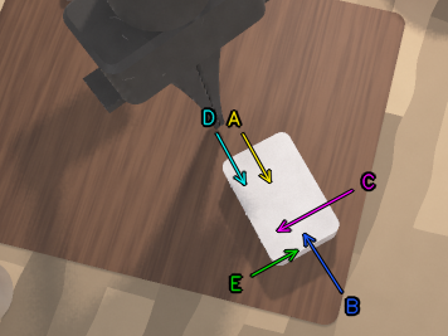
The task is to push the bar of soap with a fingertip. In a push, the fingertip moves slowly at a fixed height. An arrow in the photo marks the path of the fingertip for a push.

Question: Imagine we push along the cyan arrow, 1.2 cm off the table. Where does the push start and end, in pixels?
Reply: From [216, 133] to [244, 183]

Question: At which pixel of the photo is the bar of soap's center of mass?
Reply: [280, 199]

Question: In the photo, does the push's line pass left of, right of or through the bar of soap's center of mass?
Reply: Left of it

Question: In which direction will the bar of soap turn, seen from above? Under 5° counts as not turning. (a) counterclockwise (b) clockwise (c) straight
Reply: a
